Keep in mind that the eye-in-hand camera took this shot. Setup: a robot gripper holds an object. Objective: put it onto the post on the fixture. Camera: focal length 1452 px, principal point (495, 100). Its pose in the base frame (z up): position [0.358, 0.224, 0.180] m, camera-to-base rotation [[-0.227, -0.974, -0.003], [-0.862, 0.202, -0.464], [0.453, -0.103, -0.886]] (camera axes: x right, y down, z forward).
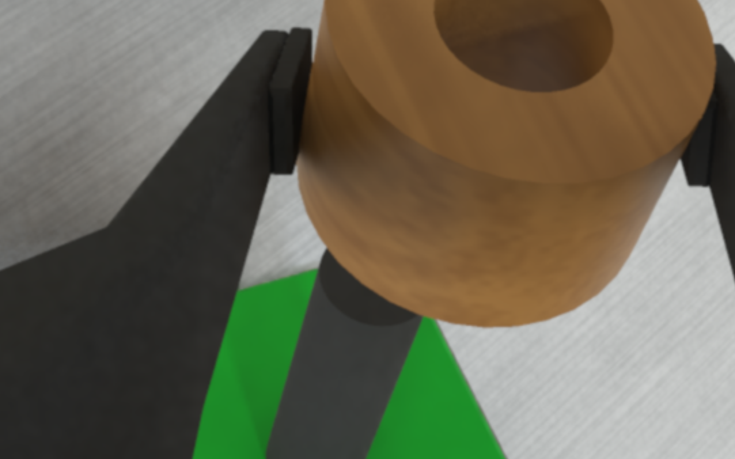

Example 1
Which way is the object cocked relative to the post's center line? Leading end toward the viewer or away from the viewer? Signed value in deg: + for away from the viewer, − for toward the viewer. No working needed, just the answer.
2
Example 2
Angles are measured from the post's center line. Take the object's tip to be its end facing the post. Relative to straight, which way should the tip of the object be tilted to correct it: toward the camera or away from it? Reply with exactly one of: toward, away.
toward
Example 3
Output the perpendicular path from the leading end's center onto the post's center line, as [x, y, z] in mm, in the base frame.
[5.1, 1.0, -3.4]
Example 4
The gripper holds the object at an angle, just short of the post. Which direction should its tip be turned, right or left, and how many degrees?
Left, 2 degrees
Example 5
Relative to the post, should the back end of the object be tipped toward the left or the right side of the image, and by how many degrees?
Toward the right side, 2 degrees
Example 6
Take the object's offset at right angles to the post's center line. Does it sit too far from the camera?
No.
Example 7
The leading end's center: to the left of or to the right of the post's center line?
Right
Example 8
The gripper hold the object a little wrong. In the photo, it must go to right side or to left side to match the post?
Left side
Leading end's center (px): (472, 176)
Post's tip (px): (377, 275)
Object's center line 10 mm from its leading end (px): (497, 100)
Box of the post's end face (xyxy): [319, 227, 434, 326]
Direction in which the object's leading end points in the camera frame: [-0.21, 0.62, 0.75]
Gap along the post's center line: 24 mm
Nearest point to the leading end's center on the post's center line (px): (430, 122)
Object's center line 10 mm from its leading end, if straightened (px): (502, 99)
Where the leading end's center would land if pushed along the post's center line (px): (412, 325)
